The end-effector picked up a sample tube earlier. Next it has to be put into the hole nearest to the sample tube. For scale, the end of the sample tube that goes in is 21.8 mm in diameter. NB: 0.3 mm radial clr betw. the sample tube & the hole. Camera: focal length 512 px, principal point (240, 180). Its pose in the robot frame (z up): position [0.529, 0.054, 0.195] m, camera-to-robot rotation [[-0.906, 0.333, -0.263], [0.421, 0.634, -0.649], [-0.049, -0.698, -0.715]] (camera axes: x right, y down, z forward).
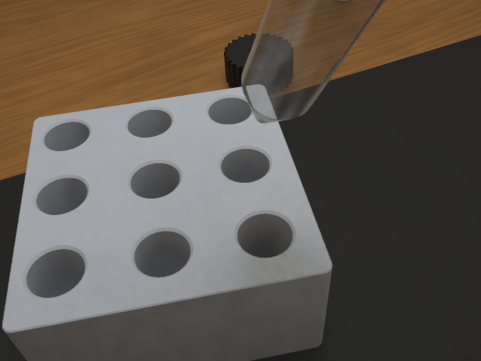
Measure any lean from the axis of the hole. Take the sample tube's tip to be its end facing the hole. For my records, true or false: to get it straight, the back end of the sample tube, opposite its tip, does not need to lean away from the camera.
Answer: False
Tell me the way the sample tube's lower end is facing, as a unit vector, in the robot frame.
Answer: [0.04, -0.48, -0.88]
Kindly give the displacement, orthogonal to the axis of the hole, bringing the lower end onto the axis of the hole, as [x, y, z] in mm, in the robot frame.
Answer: [0.3, 0.0, 0.0]
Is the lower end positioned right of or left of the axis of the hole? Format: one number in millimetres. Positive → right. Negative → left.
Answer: 0
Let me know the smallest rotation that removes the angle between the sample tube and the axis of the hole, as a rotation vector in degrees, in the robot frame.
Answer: [28, 2, 0]
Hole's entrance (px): (264, 233)
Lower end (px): (262, 115)
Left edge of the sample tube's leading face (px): (254, 114)
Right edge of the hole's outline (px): (292, 232)
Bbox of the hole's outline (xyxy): [236, 212, 292, 256]
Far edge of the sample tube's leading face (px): (263, 108)
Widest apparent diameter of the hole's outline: 56 px
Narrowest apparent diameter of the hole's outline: 44 px
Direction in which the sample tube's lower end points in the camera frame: [-0.19, 0.32, 0.93]
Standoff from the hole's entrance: 60 mm
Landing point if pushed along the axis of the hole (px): (265, 233)
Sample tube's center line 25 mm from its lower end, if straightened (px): (261, 45)
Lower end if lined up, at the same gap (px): (261, 115)
